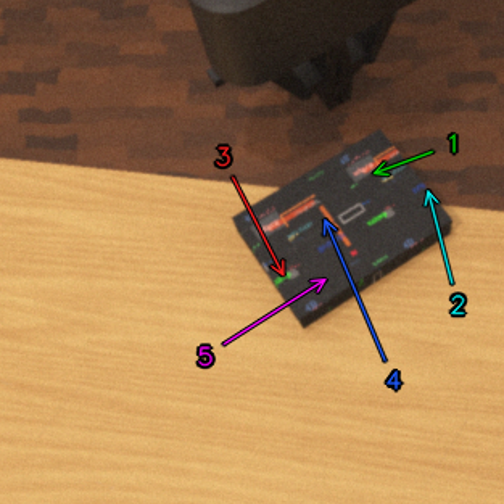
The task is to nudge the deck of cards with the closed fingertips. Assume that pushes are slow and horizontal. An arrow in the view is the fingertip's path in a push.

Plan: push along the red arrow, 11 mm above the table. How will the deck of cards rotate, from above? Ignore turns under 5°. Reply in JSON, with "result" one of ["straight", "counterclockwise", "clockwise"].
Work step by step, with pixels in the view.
The push goes from (232, 177) to (283, 274).
In the view, it goes mostly down.
The center of mass is at (342, 226).
The push's line passes left of the center of mass.
Pushing down, left of the center of mass, turns it counterclockwise.
Answer: {"result": "counterclockwise"}
